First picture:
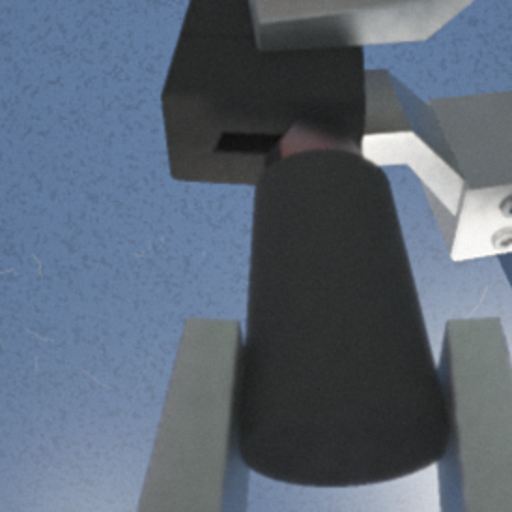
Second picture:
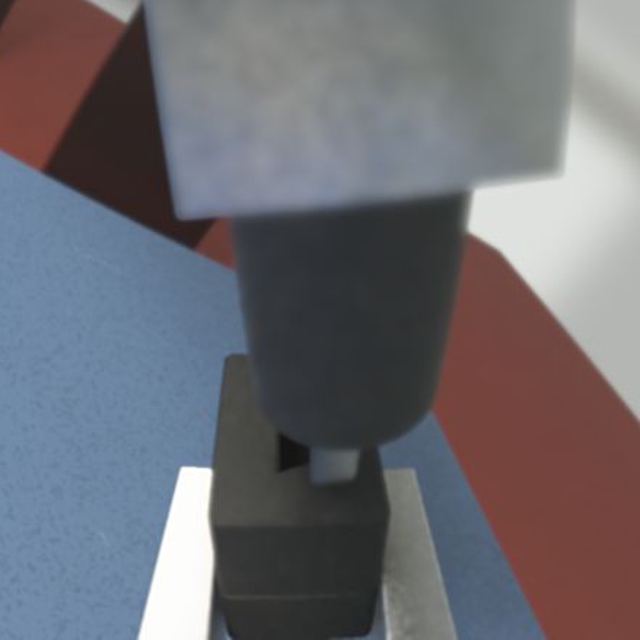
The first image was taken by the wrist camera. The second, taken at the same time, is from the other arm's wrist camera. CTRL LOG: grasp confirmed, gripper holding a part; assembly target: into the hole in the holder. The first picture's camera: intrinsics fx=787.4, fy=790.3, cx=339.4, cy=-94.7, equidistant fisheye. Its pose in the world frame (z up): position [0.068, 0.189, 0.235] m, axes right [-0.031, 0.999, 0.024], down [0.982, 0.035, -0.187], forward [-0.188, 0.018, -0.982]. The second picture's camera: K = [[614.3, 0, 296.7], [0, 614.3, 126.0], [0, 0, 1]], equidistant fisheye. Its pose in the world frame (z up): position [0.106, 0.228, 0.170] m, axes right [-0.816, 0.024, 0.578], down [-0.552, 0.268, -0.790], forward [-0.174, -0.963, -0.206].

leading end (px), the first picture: x=317, y=127
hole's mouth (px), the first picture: x=263, y=144
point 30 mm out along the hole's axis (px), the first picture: x=241, y=343
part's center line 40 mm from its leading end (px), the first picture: x=345, y=428
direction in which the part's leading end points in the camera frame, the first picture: [-0.08, -0.44, 0.89]
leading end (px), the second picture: x=343, y=464
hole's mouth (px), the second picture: x=295, y=424
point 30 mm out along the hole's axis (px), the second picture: x=292, y=129
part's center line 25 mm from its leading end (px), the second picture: x=349, y=224
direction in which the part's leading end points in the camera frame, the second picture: [0.03, 0.94, 0.35]
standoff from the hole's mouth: 1.0 mm
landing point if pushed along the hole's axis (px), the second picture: x=343, y=471
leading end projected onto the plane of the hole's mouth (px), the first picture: x=317, y=122

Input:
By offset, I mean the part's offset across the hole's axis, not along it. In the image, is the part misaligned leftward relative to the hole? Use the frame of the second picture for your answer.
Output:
No

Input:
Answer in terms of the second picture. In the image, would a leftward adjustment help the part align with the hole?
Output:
Yes

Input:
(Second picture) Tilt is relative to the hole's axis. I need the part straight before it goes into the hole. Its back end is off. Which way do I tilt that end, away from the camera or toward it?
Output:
Away from the camera.

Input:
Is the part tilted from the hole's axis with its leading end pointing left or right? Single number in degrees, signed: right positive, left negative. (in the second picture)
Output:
1.0

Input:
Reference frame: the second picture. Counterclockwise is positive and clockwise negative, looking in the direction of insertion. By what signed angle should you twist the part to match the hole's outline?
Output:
+14.2°

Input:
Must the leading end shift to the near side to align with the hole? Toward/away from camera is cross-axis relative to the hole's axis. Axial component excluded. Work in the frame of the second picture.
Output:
no

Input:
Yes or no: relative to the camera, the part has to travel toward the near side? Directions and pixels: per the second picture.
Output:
No

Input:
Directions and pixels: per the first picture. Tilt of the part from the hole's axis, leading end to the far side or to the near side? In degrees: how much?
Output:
near side, 1.1°
